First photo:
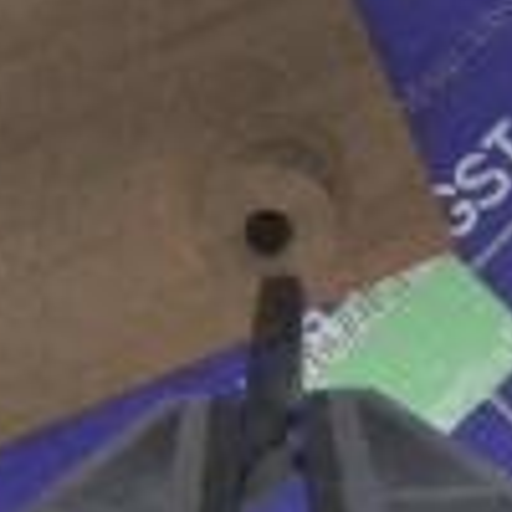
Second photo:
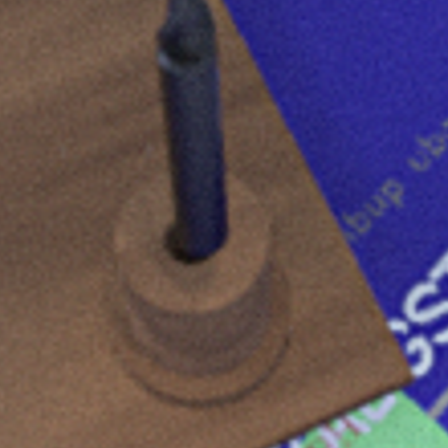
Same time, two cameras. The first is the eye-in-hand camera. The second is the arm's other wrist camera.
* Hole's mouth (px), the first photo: (268, 233)
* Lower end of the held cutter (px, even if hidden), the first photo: (281, 296)
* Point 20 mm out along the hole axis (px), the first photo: (264, 277)
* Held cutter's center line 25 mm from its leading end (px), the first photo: (277, 343)
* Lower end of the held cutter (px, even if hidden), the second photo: (203, 234)
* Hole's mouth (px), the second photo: (191, 237)
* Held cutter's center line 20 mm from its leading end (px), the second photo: (192, 118)
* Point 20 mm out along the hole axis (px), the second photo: (181, 146)
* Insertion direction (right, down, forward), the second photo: [0.02, 0.54, 0.84]
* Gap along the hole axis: 10.5 mm
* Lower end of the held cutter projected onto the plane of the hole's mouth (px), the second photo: (207, 278)
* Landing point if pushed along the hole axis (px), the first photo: (282, 271)

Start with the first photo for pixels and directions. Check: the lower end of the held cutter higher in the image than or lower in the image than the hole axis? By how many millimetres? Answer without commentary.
3.9 mm lower

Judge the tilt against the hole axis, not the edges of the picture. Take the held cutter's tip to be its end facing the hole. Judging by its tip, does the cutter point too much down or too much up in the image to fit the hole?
down

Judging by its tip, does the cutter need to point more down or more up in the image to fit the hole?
up

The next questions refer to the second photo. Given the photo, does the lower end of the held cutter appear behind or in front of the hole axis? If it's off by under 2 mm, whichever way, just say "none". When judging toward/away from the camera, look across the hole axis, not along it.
In front

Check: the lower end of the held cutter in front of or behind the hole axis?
In front
